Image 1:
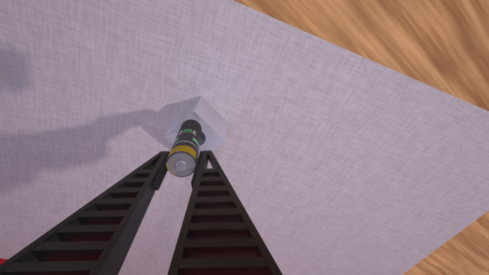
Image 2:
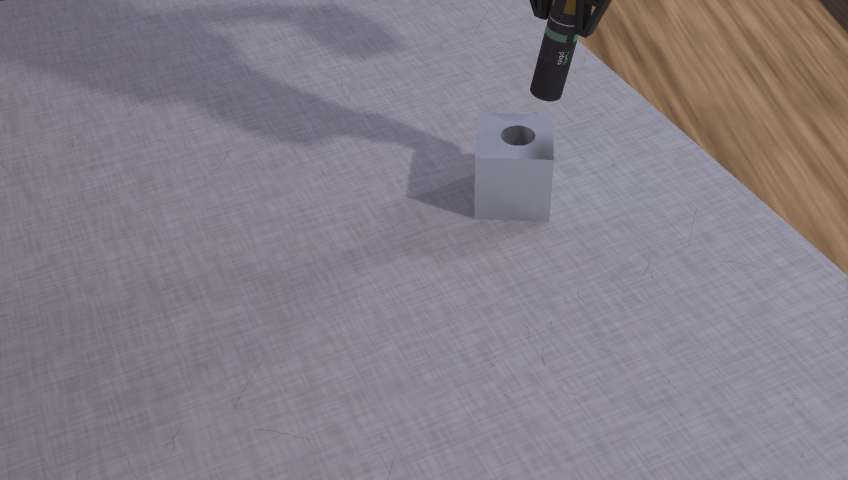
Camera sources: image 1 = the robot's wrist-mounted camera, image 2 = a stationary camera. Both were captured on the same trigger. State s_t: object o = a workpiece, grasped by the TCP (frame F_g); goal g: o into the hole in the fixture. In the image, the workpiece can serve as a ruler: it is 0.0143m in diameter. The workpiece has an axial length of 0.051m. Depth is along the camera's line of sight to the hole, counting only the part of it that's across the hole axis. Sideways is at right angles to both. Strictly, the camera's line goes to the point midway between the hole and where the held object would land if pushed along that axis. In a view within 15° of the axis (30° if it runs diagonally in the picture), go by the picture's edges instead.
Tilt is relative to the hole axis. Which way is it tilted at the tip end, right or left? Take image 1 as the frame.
left
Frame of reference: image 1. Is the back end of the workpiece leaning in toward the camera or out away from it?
toward
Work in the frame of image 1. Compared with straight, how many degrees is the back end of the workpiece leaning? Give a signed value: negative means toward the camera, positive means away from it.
-10°
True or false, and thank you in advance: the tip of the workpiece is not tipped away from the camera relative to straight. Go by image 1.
False
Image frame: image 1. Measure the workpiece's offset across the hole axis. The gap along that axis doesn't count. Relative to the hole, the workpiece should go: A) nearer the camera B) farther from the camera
B
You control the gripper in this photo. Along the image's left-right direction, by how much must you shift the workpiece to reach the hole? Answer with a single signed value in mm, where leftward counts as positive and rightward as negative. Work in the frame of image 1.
-5.7 mm
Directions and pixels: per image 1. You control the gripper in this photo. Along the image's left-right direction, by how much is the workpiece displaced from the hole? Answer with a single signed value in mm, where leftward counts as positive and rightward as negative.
+5.7 mm
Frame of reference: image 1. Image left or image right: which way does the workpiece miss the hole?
Image left
